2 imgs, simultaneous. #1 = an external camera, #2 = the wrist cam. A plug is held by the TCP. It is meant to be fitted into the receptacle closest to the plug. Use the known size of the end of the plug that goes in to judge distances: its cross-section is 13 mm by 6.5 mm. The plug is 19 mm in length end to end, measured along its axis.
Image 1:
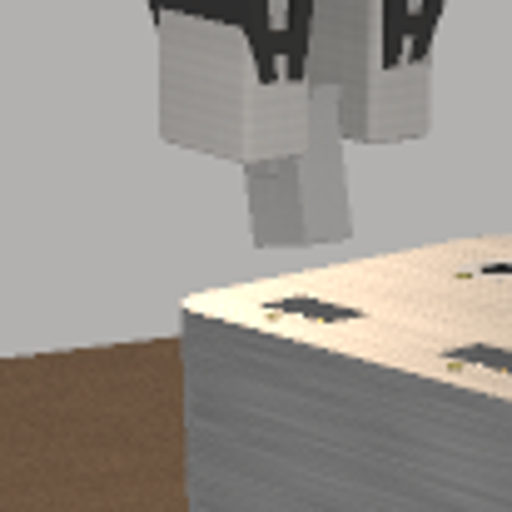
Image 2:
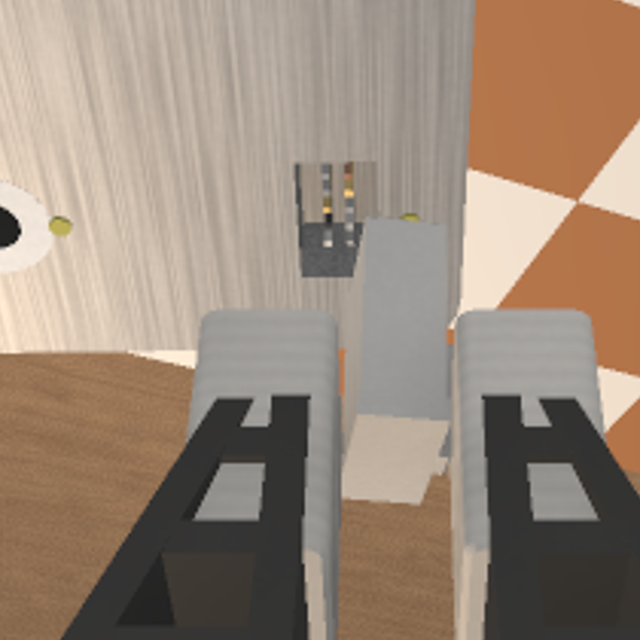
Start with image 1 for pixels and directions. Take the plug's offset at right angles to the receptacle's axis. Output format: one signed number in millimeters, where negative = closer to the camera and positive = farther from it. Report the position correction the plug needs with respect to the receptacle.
6
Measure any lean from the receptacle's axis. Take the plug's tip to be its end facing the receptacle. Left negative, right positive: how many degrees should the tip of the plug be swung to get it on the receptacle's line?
-6°
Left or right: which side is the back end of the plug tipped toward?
Left
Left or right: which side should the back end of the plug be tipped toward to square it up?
Right
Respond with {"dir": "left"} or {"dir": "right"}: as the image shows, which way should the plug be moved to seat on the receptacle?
{"dir": "right"}
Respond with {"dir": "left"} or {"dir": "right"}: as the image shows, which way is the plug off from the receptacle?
{"dir": "left"}
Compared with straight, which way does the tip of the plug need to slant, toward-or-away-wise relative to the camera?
Away from the camera
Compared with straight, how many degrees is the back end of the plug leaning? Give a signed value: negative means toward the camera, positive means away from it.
+10°
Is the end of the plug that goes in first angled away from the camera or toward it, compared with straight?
toward
